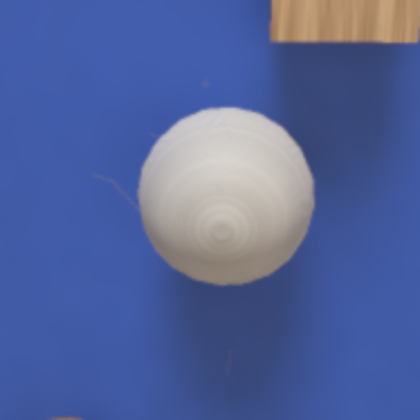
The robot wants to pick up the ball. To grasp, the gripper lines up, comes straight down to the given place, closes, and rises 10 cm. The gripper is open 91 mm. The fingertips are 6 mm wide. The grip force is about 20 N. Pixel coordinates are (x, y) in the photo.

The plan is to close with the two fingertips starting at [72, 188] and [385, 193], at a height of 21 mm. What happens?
It's held firmly, and lifts cleanly.
